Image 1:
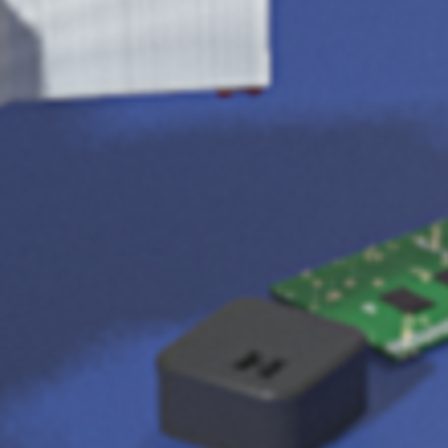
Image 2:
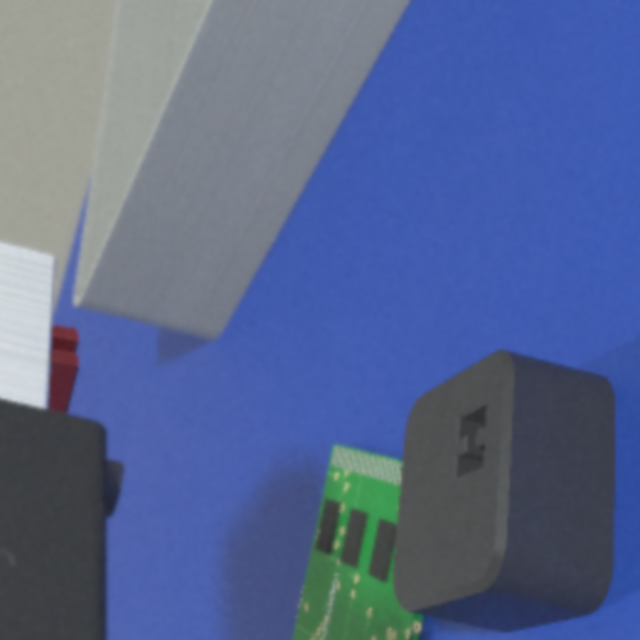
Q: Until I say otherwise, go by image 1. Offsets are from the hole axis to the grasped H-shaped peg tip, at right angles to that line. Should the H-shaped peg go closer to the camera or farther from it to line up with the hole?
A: Closer
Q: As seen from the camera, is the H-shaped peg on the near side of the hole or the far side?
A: far
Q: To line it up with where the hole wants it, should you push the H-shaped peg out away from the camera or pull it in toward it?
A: Pull in
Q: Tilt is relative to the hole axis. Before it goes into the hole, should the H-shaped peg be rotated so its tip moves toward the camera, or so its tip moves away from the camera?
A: It should be rotated so its tip moves away from the camera.
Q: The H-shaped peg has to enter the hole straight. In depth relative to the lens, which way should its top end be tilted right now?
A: Toward the lens
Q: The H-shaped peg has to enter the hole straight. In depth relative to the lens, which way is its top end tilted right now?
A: Away from the lens
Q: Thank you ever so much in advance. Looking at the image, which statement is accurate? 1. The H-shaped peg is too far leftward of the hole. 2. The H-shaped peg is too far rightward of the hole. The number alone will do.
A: 1
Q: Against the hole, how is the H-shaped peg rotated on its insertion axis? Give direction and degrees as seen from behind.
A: Anticlockwise 38°
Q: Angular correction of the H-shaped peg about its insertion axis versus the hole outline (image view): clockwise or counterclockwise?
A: clockwise
